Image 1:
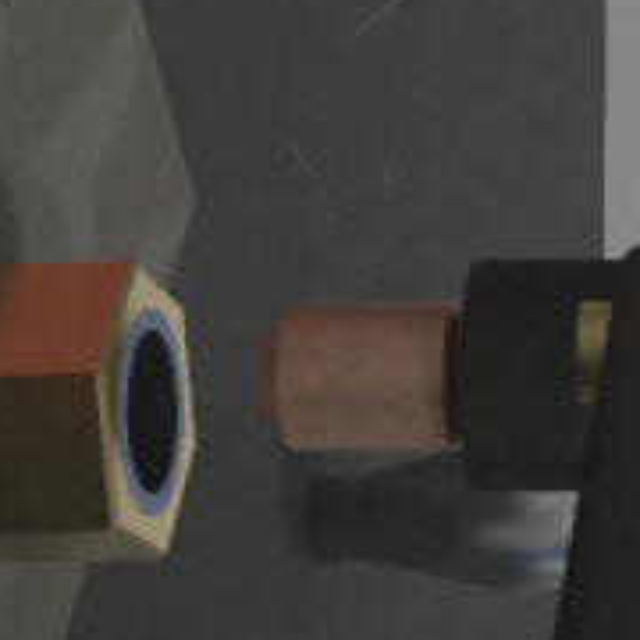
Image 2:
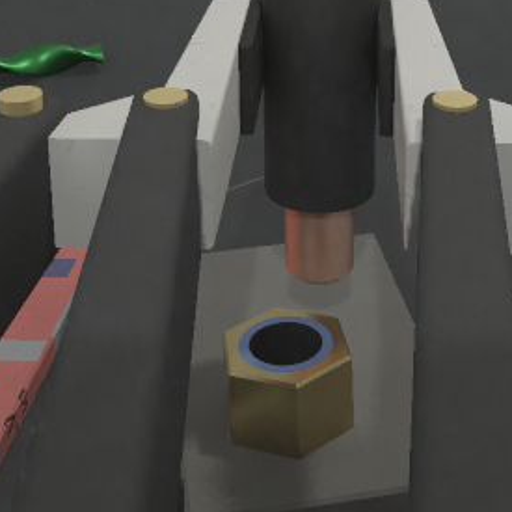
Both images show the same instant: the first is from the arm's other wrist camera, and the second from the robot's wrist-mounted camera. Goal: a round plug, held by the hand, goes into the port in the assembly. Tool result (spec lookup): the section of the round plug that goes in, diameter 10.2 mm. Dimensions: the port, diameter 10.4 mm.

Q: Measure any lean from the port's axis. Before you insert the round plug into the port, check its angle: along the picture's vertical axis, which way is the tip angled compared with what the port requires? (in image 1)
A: Up
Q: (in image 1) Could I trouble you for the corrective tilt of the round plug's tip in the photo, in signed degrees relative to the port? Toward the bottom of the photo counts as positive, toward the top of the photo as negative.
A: +2°
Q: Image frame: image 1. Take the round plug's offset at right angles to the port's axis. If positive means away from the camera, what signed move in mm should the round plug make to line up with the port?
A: -11.6 mm
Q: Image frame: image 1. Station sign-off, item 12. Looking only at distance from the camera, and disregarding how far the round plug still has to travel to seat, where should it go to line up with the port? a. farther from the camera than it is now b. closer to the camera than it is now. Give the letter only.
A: b
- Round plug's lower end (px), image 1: (272, 375)
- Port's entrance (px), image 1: (152, 411)
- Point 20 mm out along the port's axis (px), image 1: (467, 402)
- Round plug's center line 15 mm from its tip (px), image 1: (491, 375)
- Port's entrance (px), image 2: (285, 343)
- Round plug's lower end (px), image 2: (319, 272)
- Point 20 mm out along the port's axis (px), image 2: (279, 215)
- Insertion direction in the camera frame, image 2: [0.03, 0.96, 0.27]
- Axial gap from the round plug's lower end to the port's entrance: 4.7 mm
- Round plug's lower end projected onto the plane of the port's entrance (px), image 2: (320, 300)
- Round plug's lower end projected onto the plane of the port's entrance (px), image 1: (204, 377)
